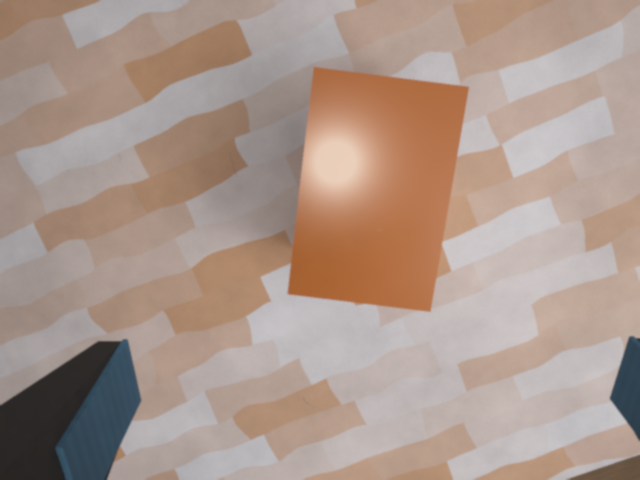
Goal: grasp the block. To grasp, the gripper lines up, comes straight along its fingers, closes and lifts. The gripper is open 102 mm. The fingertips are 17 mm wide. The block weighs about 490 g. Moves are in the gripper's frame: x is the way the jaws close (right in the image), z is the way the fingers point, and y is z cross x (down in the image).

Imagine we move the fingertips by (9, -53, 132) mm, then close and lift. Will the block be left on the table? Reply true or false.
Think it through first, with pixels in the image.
Open fingertips: (246, 55) and (494, 52)
Their height above the table: 84 mm
Way in: clear.
The fingers overlap it by 13 mm from their tips.
They meet a corner or a slope.
That's too steep for friction to hold.
Answer: true

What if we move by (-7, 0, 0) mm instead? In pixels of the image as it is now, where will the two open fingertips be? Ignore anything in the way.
(101, 370) and (583, 368)

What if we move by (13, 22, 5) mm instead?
(210, 428) and (638, 427)

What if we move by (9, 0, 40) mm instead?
(216, 277) and (573, 274)

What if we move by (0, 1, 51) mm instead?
(194, 262) and (525, 259)

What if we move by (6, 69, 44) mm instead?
(230, 441) and (518, 440)
